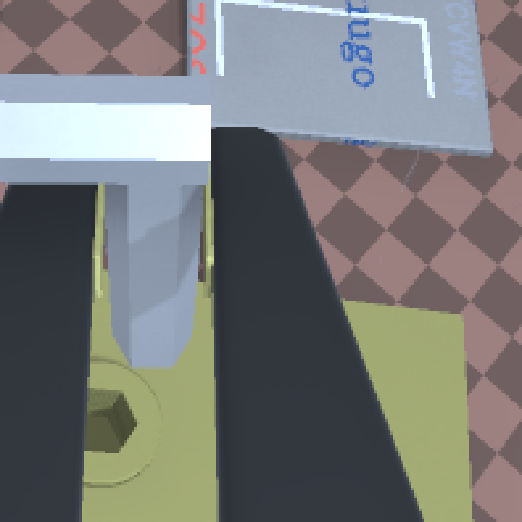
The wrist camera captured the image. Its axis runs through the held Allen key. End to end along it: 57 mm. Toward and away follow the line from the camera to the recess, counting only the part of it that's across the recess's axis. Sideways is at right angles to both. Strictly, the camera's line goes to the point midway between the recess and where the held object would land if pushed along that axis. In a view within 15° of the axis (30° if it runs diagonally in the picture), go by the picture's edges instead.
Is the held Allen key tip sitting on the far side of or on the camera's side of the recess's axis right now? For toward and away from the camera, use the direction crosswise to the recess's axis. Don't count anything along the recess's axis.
far side

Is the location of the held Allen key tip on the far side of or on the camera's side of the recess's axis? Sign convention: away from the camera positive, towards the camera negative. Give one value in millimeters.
2

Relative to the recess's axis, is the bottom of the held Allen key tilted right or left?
right

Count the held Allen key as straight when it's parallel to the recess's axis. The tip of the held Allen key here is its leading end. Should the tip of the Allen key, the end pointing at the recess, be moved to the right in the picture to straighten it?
No

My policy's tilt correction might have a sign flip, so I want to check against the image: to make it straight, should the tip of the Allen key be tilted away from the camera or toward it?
The tip should be tilted toward the camera.

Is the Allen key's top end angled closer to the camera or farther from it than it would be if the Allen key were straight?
It's angled closer to the camera.

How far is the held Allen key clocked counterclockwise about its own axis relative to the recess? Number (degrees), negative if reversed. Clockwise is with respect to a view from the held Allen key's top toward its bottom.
2
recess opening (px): [101, 420]
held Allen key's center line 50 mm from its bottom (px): [154, 140]
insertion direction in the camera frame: [-0.25, 0.46, 0.85]
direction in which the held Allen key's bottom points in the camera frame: [-0.05, 0.46, 0.88]
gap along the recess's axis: 28 mm
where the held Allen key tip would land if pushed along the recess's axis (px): [108, 408]
